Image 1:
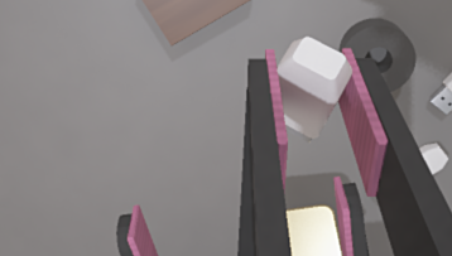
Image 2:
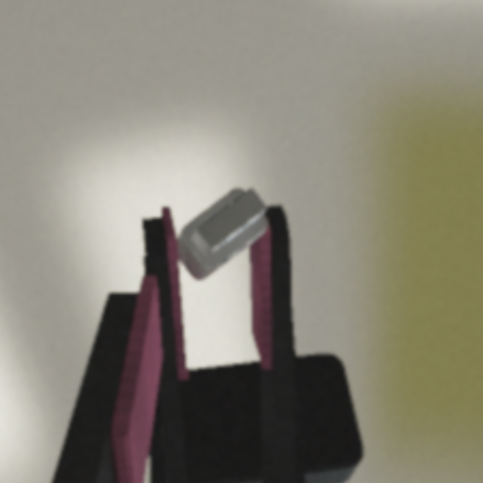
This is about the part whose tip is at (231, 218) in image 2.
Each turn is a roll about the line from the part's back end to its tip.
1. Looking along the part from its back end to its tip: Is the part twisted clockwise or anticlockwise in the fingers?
Clockwise
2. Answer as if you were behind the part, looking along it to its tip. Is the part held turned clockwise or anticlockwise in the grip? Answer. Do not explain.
Clockwise
